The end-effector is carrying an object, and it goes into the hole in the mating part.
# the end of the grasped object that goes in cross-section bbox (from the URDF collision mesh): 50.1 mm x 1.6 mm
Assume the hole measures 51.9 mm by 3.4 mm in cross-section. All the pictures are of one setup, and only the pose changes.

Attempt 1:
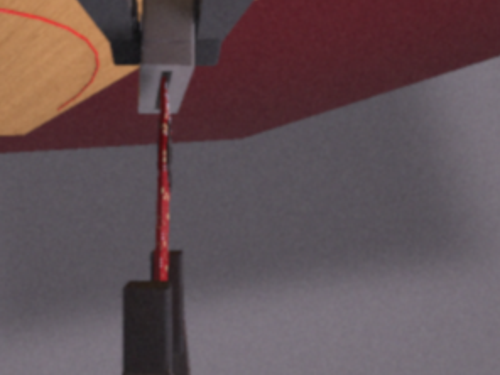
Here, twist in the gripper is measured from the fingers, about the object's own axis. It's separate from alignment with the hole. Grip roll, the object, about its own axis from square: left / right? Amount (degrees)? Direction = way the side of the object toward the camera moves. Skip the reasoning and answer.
right, 2°
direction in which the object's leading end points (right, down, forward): [0.03, -0.90, 0.42]

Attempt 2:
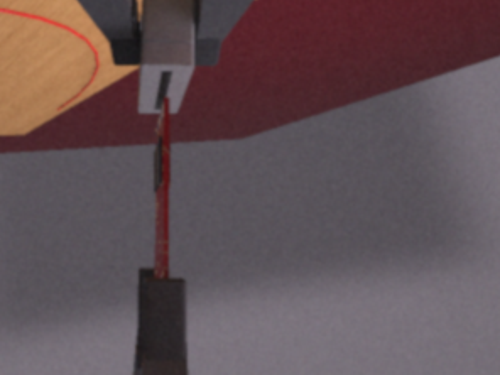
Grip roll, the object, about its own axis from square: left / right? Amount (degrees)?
0°
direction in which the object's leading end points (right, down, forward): [0.01, -0.96, 0.29]

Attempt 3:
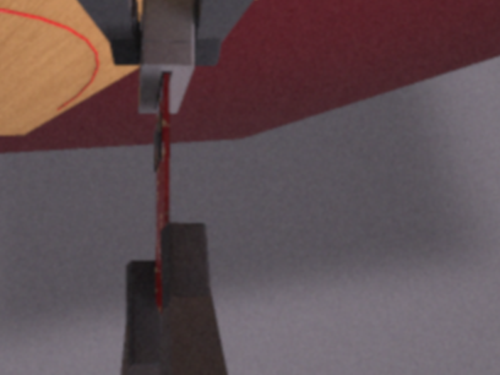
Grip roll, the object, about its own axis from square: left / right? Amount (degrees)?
left, 10°
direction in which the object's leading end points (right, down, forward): [0.00, -0.95, 0.30]
